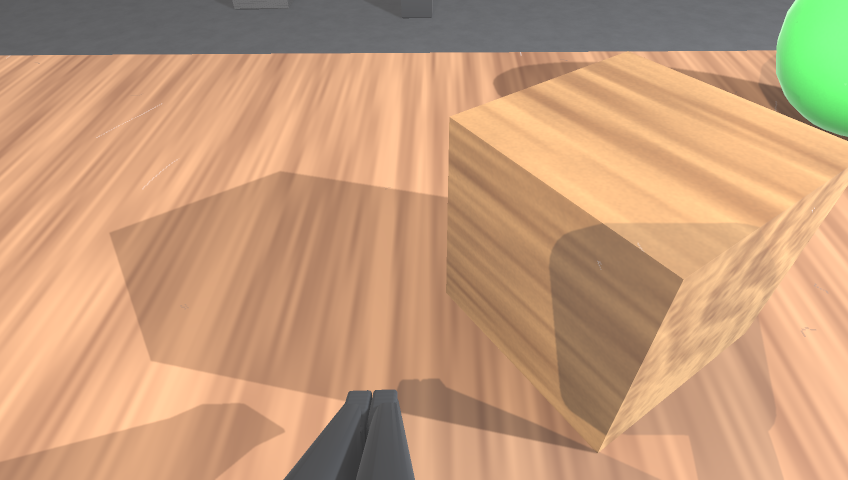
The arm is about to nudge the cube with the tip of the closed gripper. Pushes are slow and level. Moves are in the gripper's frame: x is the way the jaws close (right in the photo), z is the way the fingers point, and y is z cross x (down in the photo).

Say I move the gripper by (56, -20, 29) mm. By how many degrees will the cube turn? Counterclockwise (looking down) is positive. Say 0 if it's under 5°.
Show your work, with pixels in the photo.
The push goes from (373, 407) to (607, 266).
In the photo, it goes mostly right.
The center of mass is at (613, 236). Projected to the push's height, it's at (603, 269).
The push's line passes through the center of mass.
Pushing right, through the center of mass, slides it with almost no turn.
Answer: 0
